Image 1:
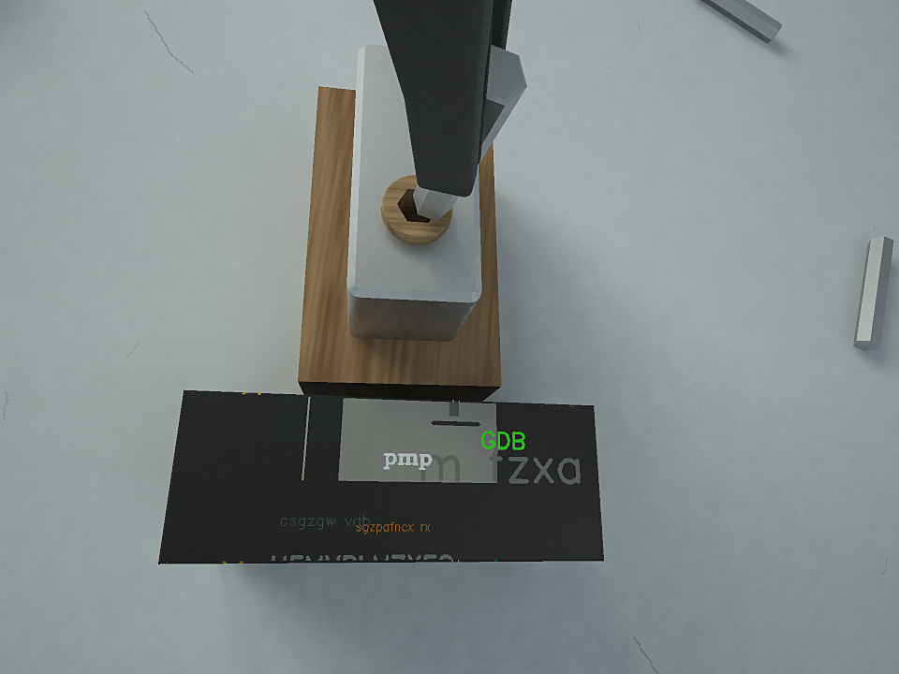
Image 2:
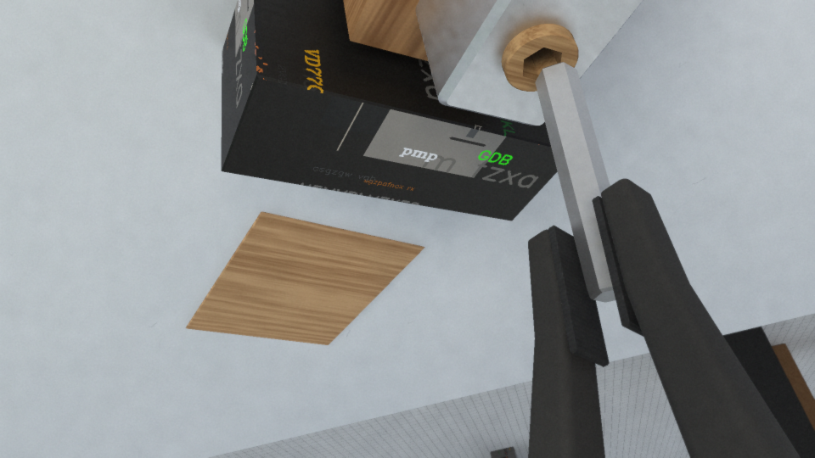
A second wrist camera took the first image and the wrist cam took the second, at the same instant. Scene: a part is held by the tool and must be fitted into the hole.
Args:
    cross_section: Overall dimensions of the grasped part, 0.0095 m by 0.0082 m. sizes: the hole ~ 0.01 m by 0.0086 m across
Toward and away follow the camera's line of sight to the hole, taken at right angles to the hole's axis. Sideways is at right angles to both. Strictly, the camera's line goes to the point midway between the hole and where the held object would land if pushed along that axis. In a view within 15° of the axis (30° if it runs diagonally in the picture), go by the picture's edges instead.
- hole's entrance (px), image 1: (418, 205)
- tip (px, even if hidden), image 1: (431, 202)
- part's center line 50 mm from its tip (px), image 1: (491, 84)
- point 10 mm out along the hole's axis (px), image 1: (423, 182)
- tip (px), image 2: (555, 74)
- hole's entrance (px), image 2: (542, 64)
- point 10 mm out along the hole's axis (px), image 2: (554, 95)
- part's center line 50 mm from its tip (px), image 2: (610, 280)
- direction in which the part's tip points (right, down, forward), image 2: [-0.12, -0.90, 0.42]
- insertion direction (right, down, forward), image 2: [-0.15, -0.81, 0.57]
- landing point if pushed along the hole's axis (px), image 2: (552, 67)
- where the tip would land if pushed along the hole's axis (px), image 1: (430, 206)
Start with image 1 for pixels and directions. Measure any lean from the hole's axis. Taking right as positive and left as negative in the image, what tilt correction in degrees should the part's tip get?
4°
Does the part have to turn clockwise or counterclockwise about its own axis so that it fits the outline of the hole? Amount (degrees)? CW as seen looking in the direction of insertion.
counterclockwise, 14°
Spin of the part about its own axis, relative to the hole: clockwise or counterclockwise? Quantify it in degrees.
clockwise, 14°
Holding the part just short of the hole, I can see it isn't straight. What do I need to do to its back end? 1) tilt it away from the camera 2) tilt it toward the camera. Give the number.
1
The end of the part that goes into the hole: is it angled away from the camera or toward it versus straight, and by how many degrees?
Away from the camera, 9°
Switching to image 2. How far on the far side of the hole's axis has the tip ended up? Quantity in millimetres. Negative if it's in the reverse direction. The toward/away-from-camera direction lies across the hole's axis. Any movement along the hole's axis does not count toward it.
+2
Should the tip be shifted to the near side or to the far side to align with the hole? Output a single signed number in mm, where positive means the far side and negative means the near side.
-2
